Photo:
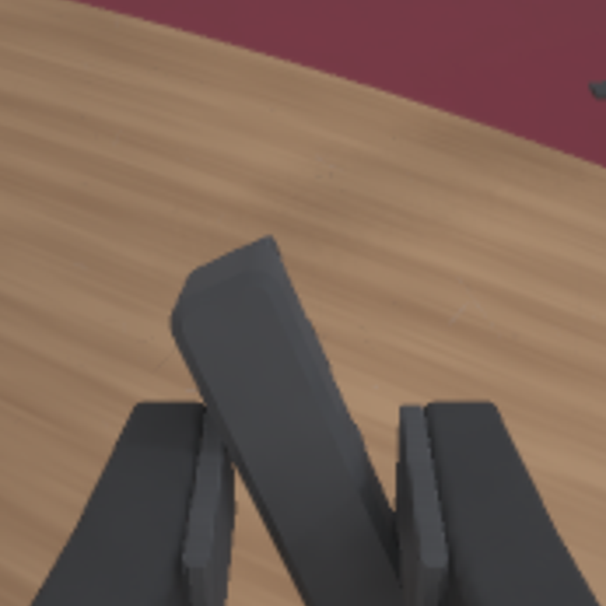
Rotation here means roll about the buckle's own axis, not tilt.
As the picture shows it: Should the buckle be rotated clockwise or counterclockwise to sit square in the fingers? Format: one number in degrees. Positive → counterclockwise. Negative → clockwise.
-23

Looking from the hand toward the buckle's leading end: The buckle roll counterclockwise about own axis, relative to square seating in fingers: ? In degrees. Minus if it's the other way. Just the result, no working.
+23

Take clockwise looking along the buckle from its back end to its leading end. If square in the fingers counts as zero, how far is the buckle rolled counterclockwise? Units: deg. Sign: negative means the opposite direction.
+23
